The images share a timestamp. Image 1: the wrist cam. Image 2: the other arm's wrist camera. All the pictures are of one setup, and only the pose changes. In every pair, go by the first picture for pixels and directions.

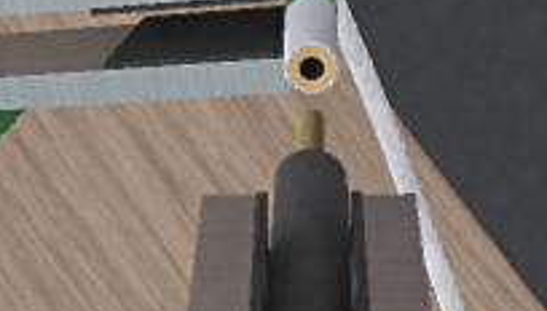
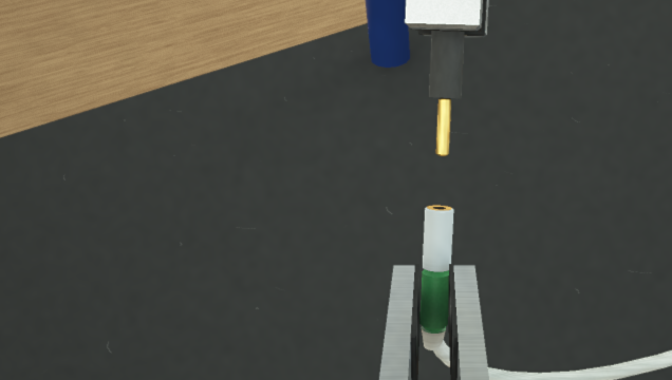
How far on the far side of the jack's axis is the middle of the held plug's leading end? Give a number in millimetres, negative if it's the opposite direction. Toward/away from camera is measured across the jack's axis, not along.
0.1

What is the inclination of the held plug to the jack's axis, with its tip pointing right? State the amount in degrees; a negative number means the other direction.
0

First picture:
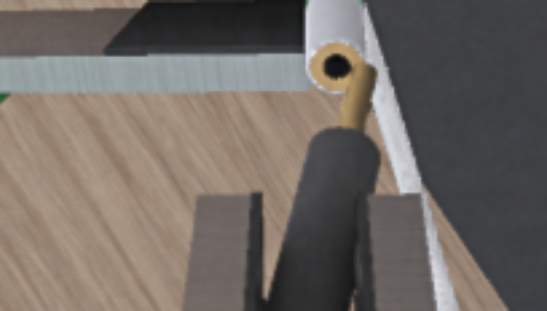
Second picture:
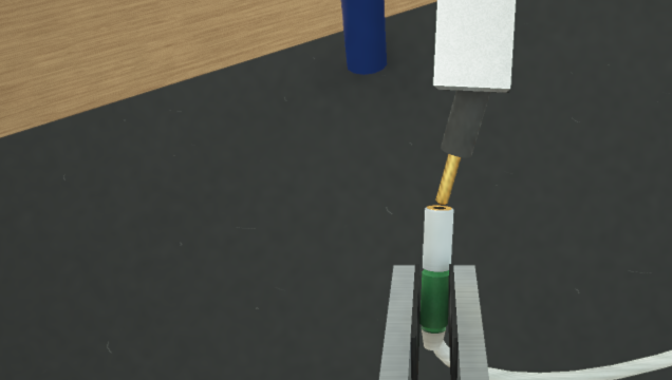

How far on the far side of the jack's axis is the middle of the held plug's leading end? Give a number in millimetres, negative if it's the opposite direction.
0.4

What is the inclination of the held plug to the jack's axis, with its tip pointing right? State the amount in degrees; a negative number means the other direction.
12

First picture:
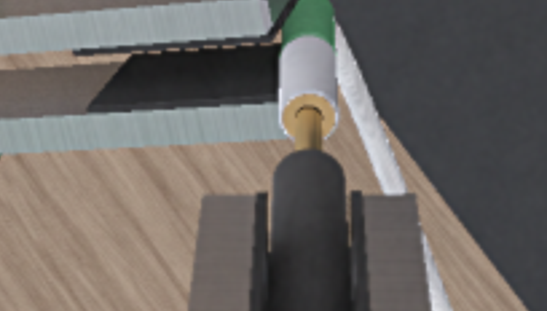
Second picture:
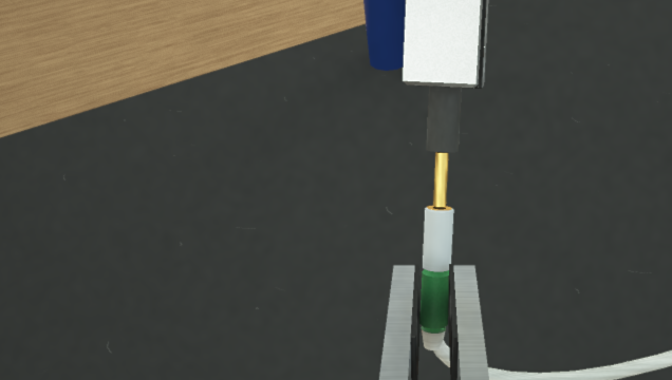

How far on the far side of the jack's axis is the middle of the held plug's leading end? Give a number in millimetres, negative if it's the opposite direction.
0.0

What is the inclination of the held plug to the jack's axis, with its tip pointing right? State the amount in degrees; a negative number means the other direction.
0

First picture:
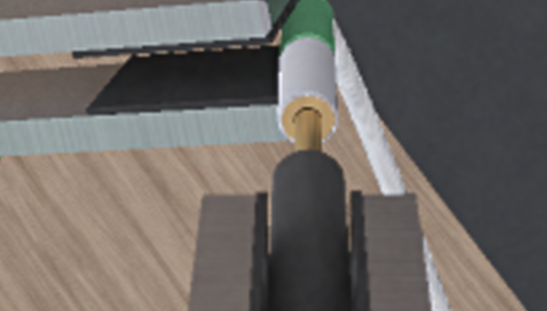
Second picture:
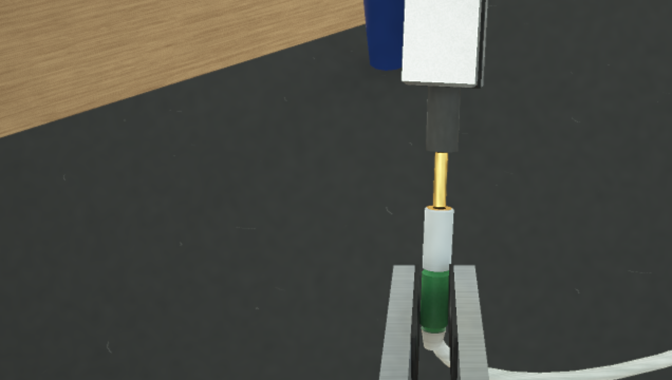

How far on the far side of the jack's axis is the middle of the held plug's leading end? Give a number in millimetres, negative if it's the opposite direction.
-0.1

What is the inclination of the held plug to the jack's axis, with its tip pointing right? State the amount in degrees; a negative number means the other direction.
0
